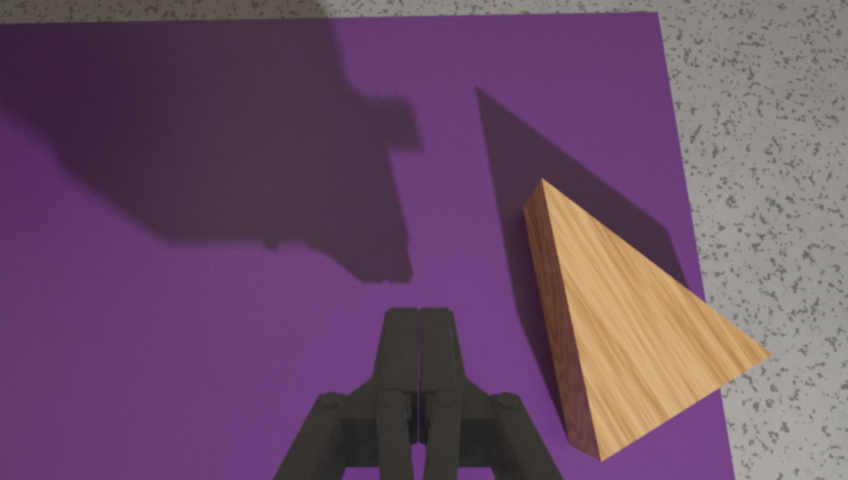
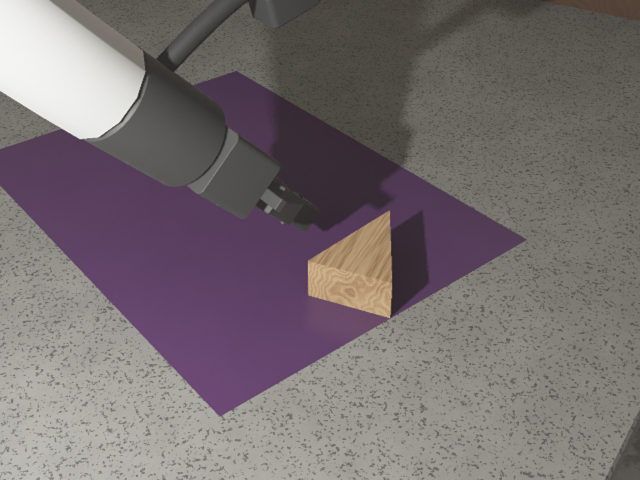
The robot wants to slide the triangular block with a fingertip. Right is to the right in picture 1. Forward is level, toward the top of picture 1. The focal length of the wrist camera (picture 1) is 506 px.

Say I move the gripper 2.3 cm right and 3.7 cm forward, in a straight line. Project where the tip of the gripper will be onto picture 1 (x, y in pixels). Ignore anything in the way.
[485, 225]

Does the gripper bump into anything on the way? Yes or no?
No

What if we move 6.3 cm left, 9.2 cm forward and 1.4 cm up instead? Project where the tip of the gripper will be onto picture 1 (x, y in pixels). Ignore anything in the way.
[237, 60]
